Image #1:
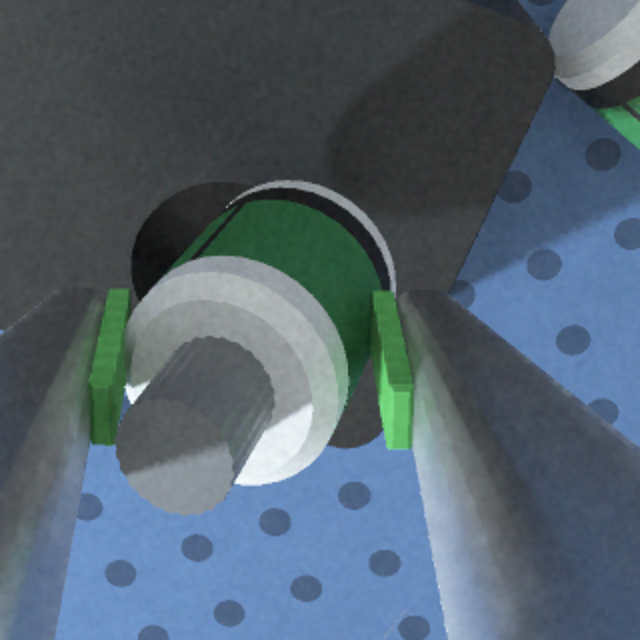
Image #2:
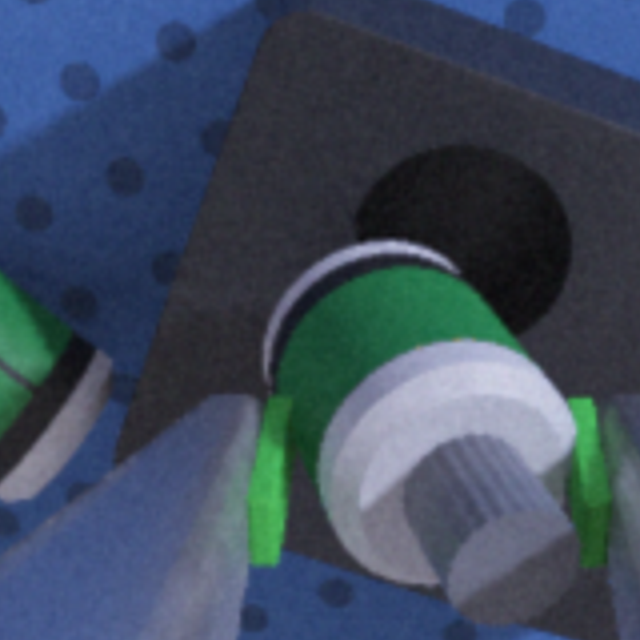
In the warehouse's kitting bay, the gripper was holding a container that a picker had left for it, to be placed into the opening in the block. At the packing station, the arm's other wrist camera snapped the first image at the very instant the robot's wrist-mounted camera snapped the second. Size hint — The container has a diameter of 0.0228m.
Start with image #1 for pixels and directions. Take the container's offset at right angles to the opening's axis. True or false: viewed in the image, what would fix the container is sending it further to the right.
False
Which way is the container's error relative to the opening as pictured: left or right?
Right
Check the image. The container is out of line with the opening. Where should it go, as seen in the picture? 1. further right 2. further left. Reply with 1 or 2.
2
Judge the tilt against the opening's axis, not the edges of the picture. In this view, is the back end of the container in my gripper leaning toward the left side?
Yes
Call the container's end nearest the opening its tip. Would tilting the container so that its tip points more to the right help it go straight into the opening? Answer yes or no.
no
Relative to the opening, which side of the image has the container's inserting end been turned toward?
Right
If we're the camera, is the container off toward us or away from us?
toward us
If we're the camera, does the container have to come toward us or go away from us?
away from us
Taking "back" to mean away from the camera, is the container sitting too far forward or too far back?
too far forward
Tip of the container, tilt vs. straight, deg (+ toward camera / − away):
-2.5°
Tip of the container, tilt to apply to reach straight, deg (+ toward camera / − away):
2.5°
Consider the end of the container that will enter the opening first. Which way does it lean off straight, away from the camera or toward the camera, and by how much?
Away from the camera, 2.5°
